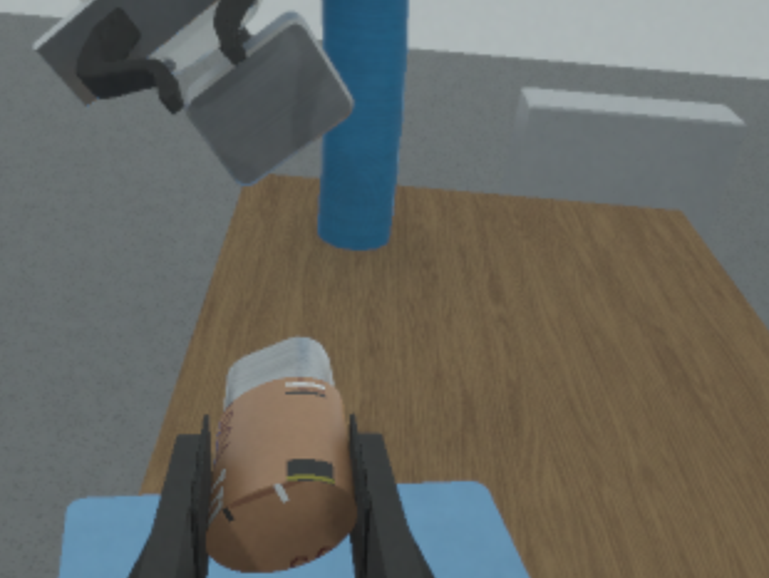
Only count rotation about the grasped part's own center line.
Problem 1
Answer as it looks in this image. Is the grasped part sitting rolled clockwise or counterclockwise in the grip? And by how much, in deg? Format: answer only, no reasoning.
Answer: 24 degrees counterclockwise
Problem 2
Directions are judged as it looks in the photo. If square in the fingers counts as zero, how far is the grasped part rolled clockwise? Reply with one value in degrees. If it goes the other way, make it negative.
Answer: -24
